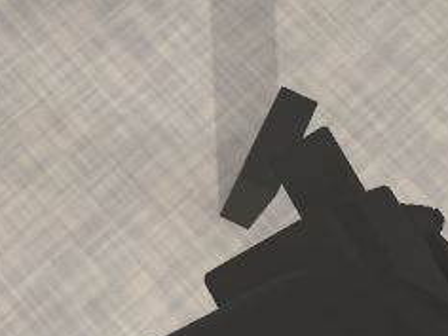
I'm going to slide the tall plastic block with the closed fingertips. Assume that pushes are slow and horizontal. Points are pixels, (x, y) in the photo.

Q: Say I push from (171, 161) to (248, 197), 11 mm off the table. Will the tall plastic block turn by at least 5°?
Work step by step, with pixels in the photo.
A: In the photo, it goes mostly right.
The center of mass is at (263, 165). Projected to the push's height, it's at (253, 182).
The push's line passes below the center of mass.
Pushing right, below the center of mass, turns it counterclockwise.
Answer: Yes.
